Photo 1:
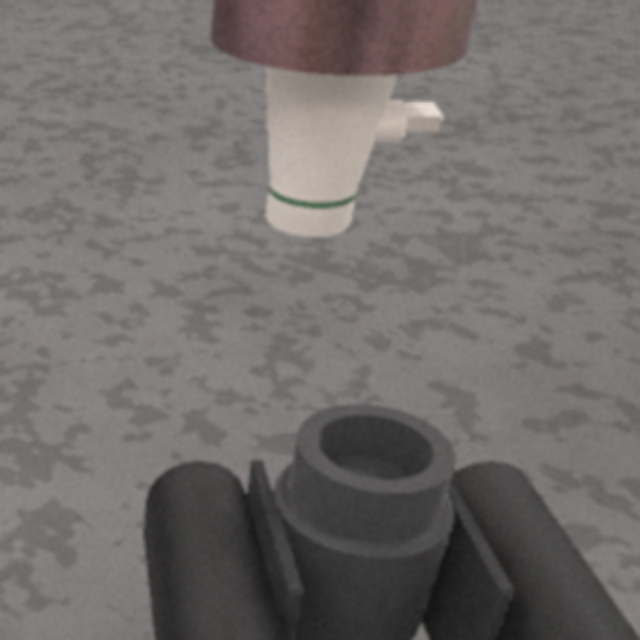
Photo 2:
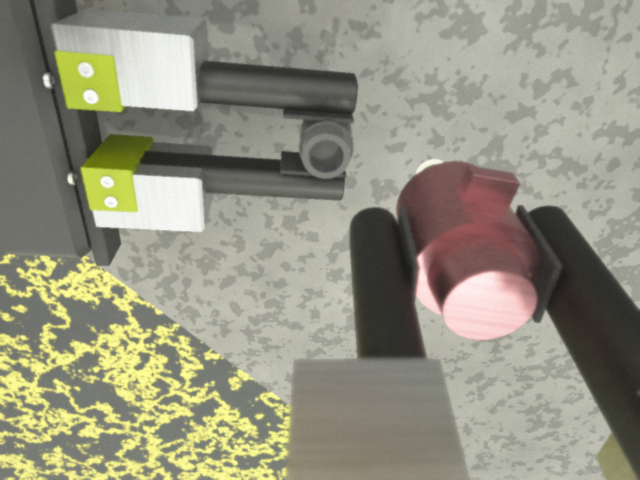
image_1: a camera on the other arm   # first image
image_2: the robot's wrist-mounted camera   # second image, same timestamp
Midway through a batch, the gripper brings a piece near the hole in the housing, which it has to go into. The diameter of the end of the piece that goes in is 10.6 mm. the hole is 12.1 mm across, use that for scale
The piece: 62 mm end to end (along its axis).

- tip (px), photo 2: (432,173)
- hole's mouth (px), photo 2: (326,156)
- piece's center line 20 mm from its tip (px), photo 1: (334,51)
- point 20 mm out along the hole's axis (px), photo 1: (416,271)
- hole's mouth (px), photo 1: (375,445)
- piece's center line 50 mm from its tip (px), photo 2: (473,270)
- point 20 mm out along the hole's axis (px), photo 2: (326,184)
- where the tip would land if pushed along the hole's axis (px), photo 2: (425,159)
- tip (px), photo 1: (307,220)
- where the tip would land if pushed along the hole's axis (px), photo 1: (295,299)
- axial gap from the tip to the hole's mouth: 11.0 mm
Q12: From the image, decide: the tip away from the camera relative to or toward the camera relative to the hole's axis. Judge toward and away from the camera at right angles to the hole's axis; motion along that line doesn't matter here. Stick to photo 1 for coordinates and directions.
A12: away
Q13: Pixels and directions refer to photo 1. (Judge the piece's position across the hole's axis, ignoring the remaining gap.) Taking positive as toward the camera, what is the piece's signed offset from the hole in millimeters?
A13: -31.8 mm
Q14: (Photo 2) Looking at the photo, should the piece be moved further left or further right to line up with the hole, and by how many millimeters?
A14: Further left, 32.6 mm
